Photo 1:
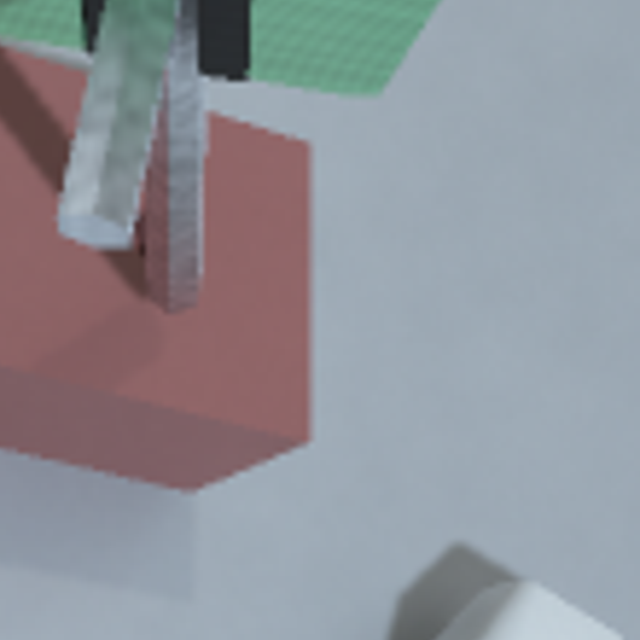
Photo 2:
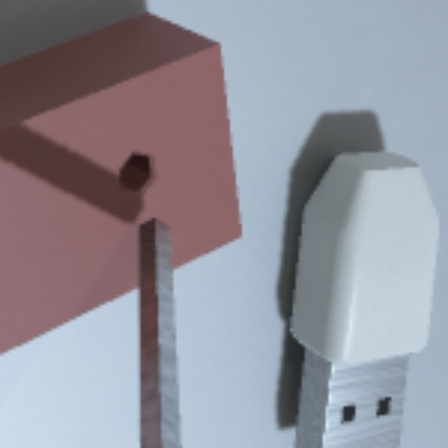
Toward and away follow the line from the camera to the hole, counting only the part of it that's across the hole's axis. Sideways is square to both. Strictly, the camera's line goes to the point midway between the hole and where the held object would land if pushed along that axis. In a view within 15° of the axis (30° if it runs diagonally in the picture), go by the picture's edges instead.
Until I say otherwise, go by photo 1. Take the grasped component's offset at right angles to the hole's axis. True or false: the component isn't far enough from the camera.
True
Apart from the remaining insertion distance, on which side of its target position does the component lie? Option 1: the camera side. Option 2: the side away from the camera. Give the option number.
1
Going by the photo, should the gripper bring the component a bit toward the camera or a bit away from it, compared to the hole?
A bit away from the camera, 3.2 mm.
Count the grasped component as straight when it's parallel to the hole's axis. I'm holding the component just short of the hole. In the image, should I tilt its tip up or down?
Up
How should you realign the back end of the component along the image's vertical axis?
Tilt it down
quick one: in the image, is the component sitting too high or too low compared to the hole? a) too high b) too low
b
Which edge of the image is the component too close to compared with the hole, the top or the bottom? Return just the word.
bottom
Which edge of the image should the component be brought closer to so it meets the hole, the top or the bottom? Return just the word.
top
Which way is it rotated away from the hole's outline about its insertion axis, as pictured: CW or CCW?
CW
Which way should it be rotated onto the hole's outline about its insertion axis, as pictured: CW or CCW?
CCW
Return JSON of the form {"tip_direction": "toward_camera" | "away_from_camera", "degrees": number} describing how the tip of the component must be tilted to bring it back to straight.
{"tip_direction": "toward_camera", "degrees": 28}
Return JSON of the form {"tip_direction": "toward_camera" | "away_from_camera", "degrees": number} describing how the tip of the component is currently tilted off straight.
{"tip_direction": "away_from_camera", "degrees": 28}
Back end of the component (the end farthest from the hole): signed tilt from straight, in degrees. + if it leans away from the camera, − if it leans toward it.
-28°
